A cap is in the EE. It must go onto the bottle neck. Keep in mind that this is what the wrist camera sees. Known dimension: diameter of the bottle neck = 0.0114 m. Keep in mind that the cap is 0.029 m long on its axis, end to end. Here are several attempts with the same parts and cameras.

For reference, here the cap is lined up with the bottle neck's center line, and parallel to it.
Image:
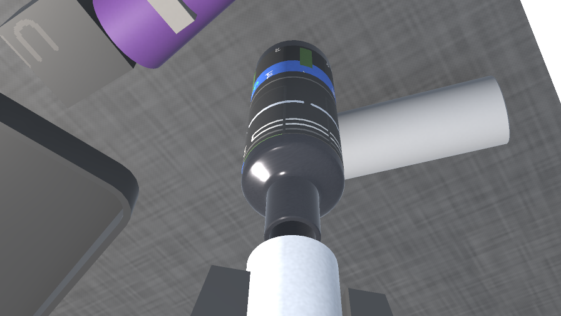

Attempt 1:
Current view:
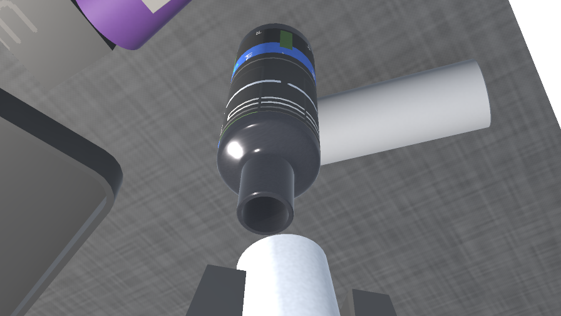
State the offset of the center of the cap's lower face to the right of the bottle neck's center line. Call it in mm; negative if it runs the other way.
3.8
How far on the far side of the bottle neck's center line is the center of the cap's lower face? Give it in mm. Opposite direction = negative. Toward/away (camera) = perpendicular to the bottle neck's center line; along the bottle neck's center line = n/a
4.1
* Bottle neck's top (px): (265, 214)
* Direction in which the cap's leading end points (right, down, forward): [-0.10, -0.54, 0.83]

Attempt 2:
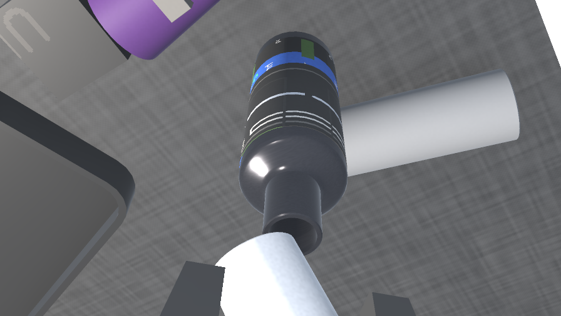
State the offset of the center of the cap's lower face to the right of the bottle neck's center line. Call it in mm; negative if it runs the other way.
-7.2
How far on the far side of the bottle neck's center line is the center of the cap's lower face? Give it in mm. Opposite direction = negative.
1.9
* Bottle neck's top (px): (292, 236)
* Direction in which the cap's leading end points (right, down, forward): [-0.45, -0.73, 0.52]

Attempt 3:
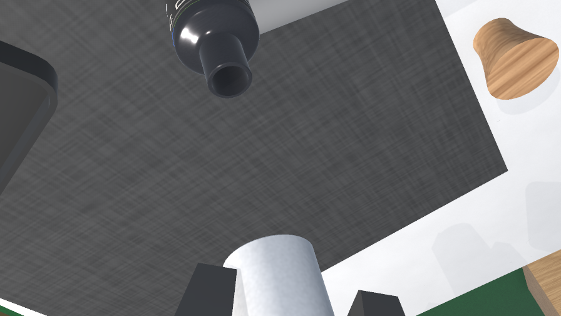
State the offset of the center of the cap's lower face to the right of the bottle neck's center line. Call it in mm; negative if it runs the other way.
-3.0
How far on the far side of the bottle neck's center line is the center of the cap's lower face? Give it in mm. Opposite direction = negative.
-1.1
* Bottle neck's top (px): (230, 81)
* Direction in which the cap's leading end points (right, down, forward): [-0.24, -0.75, 0.61]
